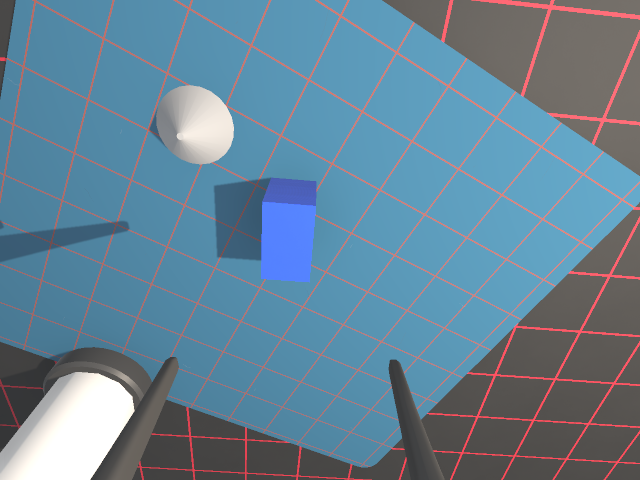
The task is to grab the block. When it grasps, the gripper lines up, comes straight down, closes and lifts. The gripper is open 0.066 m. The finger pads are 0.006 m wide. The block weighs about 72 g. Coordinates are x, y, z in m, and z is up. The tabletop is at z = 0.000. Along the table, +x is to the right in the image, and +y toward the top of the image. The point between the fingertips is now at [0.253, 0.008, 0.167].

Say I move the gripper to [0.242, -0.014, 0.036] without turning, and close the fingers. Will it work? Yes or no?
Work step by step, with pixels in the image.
Open fingertips: [234, 236] and [336, 238]
Their height above the table: 0.036 m
Way in: clear.
The fingers overlap it by 0.010 m from their tips.
Width at the pads: 0.031 m
Once gripped, the pads press on it head-on.
Weight: about 72 g
Center of mass: [289, 228], 0.000 m horizontally from the middle of where it's gripped
The pads can hold that.
Answer: Yes

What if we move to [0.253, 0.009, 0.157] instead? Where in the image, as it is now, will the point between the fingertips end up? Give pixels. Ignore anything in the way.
[286, 338]

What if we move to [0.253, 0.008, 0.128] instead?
[292, 290]

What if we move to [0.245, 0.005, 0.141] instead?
[267, 316]

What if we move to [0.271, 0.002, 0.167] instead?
[341, 378]
